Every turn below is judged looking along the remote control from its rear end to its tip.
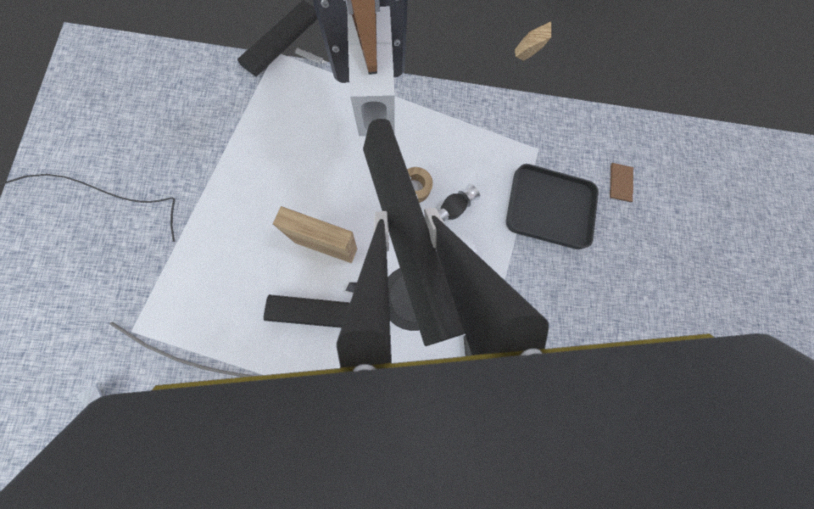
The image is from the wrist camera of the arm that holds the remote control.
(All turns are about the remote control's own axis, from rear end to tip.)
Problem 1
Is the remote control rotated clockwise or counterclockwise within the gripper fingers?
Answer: clockwise
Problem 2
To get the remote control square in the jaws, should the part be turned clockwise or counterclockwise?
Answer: counterclockwise
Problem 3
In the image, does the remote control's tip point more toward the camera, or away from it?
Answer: away
